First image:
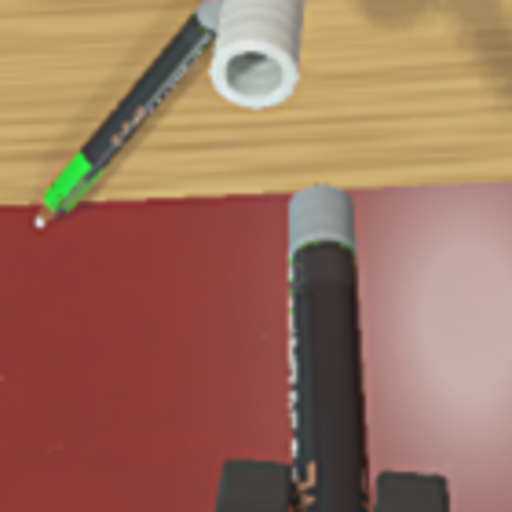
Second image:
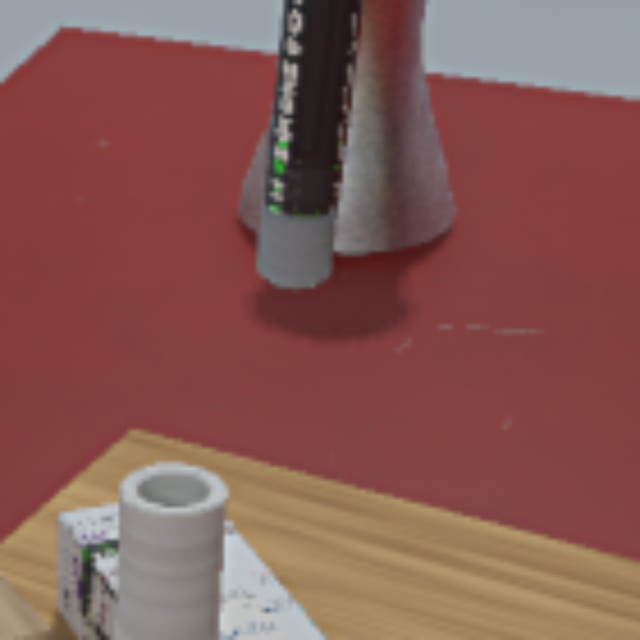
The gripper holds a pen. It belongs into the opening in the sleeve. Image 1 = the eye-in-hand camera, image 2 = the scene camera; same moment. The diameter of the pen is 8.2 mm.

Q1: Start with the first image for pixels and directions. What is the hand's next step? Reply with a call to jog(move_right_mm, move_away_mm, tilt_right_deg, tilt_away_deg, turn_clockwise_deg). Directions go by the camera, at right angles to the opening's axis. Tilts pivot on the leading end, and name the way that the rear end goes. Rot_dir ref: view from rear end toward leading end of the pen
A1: jog(-10.7, 5.7, -5, -3, 0)
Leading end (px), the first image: (321, 201)
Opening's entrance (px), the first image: (253, 76)
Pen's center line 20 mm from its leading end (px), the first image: (325, 333)
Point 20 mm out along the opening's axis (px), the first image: (240, 174)
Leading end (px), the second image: (292, 275)
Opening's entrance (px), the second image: (173, 487)
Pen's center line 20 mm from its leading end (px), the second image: (310, 114)
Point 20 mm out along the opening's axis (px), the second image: (180, 335)
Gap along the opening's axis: 29 mm
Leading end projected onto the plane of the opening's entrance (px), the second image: (277, 500)
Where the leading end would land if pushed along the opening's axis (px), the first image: (332, 54)
